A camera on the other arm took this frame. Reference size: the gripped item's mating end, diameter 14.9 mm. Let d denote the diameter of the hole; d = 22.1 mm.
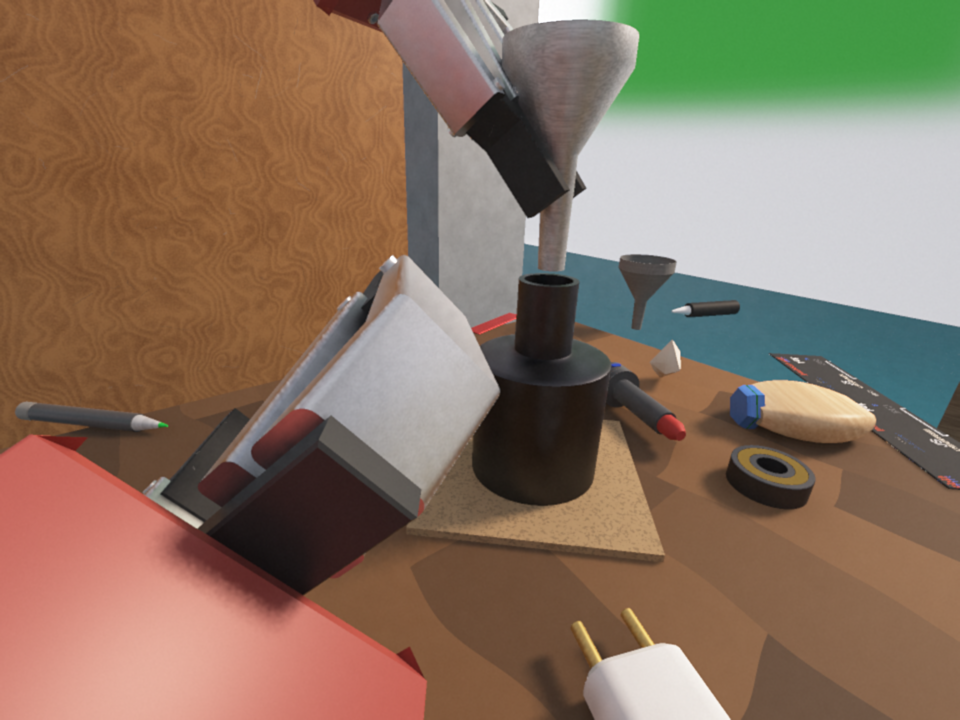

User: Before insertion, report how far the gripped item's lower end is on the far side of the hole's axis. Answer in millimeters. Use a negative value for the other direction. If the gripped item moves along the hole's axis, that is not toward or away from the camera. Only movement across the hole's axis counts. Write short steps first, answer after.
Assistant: Leading end at (550, 268), hole at (548, 279)
Gap along the axis ≈ 4.4 mm
Pushed straight in, it lands at (550, 278)
Its miss has a component of 1.3 px to the far side
Scale that way ≈ 0.48 px/mm
Offset = 1.3 / 0.48 = 2.7 mm
=> +2.7

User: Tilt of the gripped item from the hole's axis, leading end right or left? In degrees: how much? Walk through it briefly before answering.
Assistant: Leading end at (550, 268)
50 mm back along its center line: (560, 146)
If it were straight, that would be at (561, 146)
The difference has a component of 1.4 px left
At about 2.47 px/mm, that's 1.4 / 2.47 = 0.6 mm
Its top leans asin(0.6 / 50) = 1° that way, so its leading end points right
=> 1° right
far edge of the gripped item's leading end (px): (551, 266)
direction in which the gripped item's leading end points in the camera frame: [-0.01, 0.92, 0.38]
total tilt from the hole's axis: 1°
